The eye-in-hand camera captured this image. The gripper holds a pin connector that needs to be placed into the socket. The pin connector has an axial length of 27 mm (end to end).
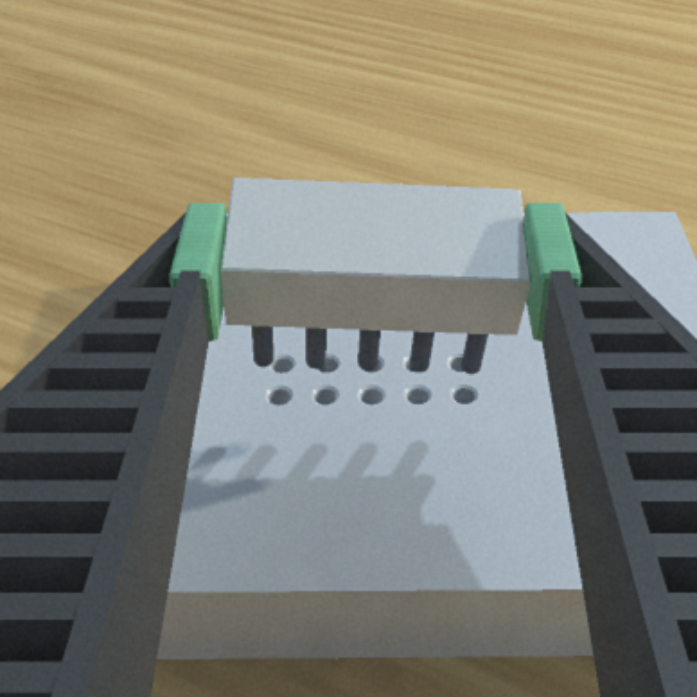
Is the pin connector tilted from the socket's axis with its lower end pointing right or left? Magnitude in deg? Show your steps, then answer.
Lower end at [367, 341]
20 mm back along its center line: [374, 259]
If it were straight, that would be at [367, 237]
The difference has a component of 7.1 px right
At about 6.96 px/mm, that's 7.1 / 6.96 = 1.0 mm
Its upper end leans asin(1.0 / 20) = 3° that way, so its lower end points left
Answer: 3 degrees left

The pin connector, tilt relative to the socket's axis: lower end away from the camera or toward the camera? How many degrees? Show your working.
Lower end at [367, 341]
20 mm back along its center line: [374, 259]
If it were straight, that would be at [367, 237]
The difference has a component of 18.8 px toward the camera
At about 4.13 px/mm, that's 18.8 / 4.13 = 4.6 mm
Its upper end leans asin(4.6 / 20) = 13° that way, so its lower end points away from the camera
Answer: 13 degrees away

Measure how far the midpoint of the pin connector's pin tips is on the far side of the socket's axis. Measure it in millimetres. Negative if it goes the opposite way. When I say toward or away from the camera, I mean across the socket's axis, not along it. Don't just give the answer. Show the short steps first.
Lower end at [367, 341], socket at [371, 378]
Gap along the axis ≈ 18.8 mm
Pushed straight in, it lands at [368, 425]
Its miss has a component of 46.8 px toward the camera
Scale that way ≈ 4.14 px/mm
Offset = 46.8 / 4.14 = 11.3 mm
Answer: -11.3
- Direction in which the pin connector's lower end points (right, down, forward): [-0.05, 0.65, 0.76]
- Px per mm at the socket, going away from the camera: 3.9
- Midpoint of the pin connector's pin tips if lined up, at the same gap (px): [371, 295]
